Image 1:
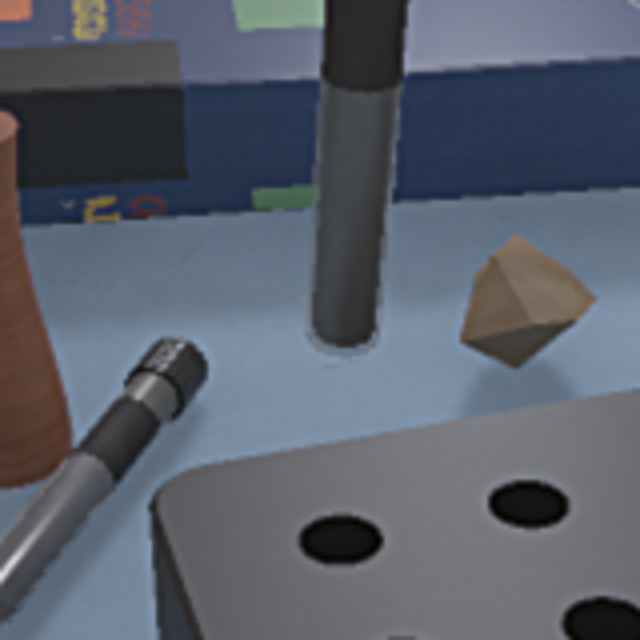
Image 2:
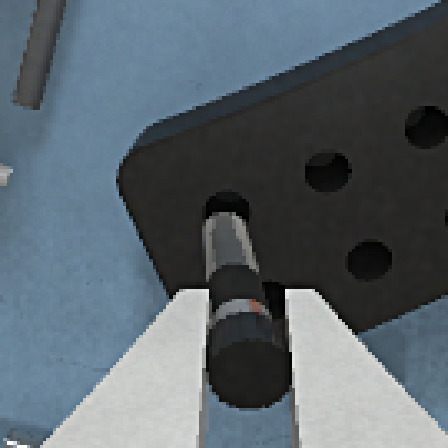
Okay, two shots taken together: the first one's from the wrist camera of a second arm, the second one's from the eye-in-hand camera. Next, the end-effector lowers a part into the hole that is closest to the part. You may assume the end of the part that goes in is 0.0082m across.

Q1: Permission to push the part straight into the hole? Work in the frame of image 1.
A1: Not yet. Tilt the part's tail end 3.9° to the left, pivoting on its tip. Move the part 3 mm nearer to the camera. Then slide it straight in.

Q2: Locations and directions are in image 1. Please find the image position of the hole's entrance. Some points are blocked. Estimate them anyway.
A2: (340, 539)

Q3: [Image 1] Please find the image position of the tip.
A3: (342, 338)

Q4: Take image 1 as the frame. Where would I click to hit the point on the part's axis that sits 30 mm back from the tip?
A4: (360, 88)

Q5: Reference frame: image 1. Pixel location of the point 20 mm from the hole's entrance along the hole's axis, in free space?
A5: (339, 392)

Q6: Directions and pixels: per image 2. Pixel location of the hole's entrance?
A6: (227, 212)

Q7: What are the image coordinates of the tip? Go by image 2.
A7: (224, 231)

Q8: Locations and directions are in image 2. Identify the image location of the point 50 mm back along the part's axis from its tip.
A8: (243, 333)

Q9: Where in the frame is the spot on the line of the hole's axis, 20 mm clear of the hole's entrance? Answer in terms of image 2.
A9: (224, 238)

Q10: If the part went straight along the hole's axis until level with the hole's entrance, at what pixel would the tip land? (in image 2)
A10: (227, 199)

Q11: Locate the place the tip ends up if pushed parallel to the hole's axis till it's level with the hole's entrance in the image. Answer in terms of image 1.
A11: (343, 524)

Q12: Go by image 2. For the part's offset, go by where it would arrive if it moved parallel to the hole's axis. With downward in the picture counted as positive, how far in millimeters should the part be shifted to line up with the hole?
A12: +3 mm

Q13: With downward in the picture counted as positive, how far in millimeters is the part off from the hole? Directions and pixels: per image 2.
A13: -3 mm
